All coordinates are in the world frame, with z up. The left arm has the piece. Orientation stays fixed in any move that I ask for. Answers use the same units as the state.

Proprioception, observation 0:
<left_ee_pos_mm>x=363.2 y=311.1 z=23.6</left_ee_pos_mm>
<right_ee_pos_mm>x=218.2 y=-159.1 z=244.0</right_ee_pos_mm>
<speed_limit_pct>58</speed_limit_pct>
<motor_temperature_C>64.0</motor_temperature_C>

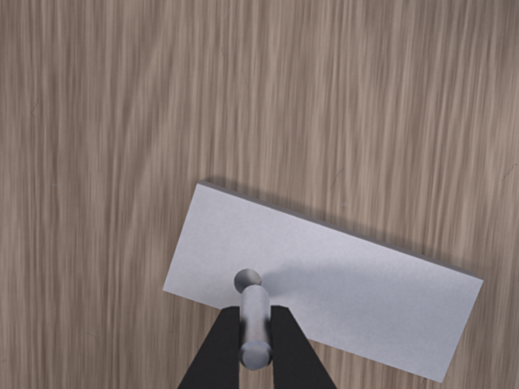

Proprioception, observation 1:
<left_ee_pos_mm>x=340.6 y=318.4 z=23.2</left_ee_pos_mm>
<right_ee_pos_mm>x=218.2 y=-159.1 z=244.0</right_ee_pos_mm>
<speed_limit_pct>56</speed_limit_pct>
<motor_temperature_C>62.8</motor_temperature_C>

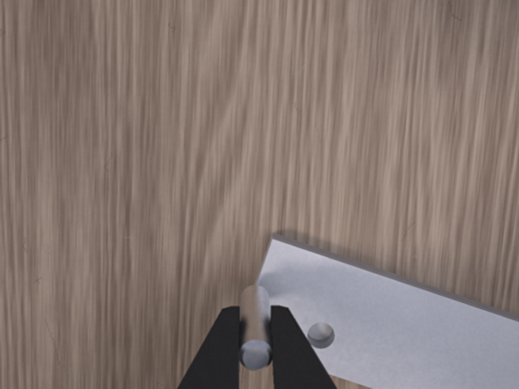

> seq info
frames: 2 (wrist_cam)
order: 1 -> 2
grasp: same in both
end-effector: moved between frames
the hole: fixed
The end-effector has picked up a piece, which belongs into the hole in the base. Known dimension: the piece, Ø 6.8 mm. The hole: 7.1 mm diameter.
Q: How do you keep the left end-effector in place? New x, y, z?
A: x=340.6 y=318.4 z=23.2
